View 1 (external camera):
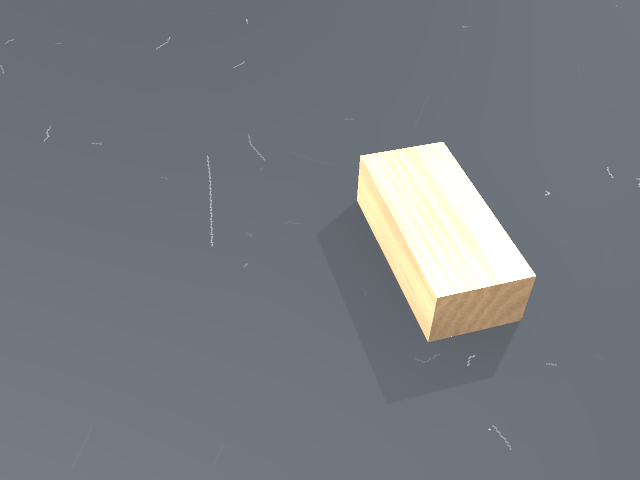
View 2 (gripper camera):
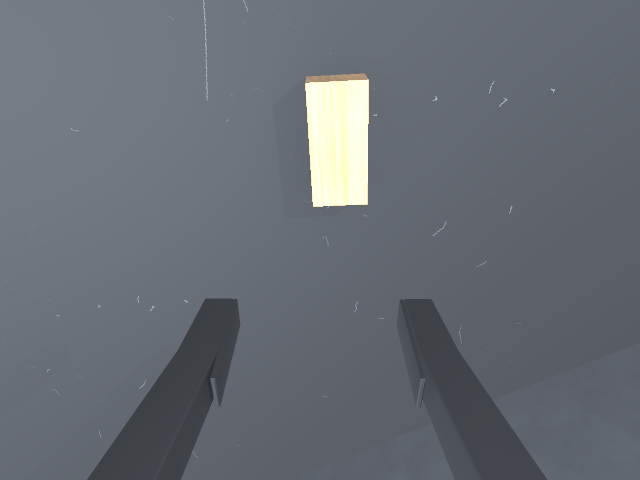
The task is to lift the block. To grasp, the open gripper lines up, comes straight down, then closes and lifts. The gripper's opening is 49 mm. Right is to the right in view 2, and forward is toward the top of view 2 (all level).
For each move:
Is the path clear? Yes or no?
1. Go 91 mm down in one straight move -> Yes
